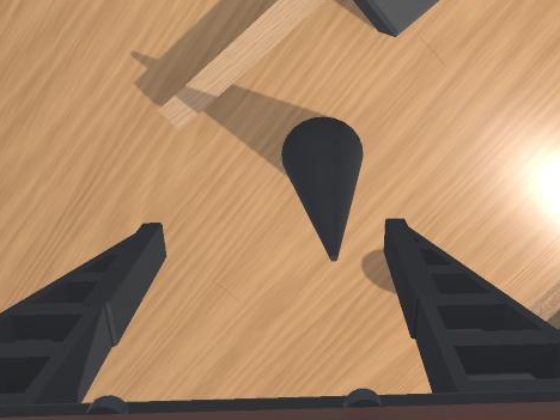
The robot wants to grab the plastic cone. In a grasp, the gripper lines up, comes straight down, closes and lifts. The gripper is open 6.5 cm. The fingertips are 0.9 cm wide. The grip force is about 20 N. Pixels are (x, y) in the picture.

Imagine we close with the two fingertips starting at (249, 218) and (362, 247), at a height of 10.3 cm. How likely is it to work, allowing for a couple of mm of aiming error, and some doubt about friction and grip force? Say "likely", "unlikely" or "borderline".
likely
